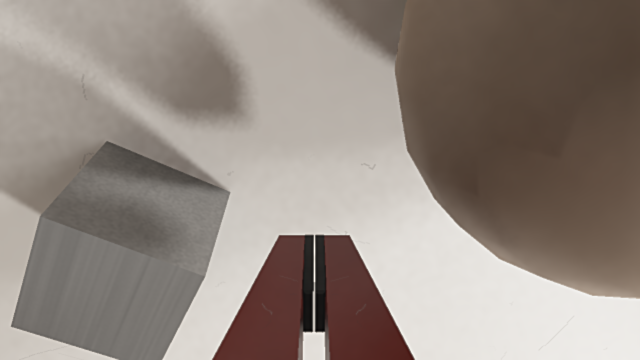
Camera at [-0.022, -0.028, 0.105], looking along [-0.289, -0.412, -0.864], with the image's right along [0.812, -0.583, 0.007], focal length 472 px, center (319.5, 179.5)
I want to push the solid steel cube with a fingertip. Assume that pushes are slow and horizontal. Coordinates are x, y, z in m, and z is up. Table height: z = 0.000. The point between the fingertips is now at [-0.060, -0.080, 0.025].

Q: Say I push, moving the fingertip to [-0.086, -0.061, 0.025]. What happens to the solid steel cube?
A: It slides, and turns counterclockwise by about 20° (seen from above).

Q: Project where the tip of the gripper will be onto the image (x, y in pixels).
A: [163, 252]

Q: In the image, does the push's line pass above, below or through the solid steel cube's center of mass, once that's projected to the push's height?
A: Above it
